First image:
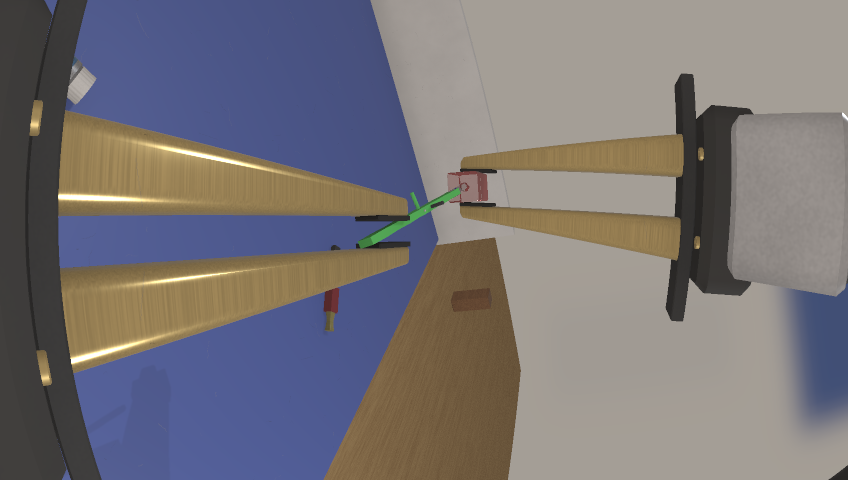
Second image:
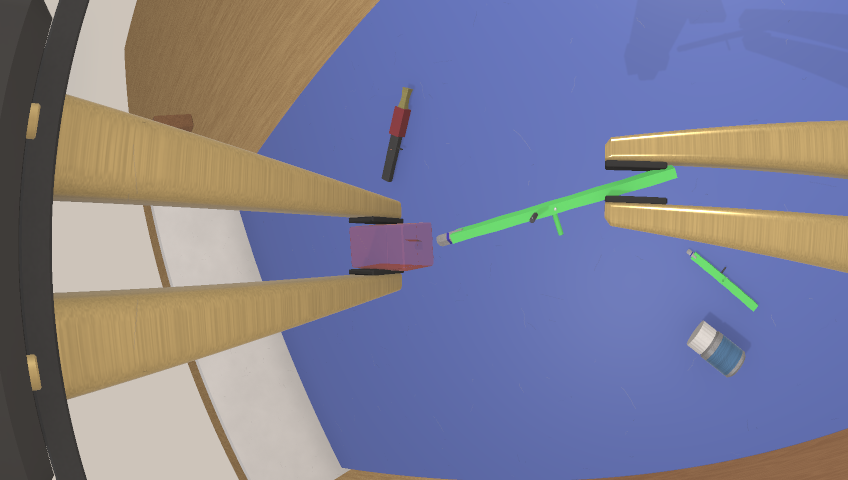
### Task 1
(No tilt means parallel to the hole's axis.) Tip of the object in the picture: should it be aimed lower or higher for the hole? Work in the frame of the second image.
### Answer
higher
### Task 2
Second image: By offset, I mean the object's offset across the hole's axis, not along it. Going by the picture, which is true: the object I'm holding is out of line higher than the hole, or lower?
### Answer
higher
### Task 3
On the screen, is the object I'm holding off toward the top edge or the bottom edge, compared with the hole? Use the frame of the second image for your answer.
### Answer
top
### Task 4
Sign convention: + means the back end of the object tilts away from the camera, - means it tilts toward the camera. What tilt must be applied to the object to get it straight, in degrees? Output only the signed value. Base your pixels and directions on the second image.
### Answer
-10
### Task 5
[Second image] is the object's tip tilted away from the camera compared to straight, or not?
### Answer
no
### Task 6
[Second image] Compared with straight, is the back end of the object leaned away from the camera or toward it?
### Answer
Away from the camera
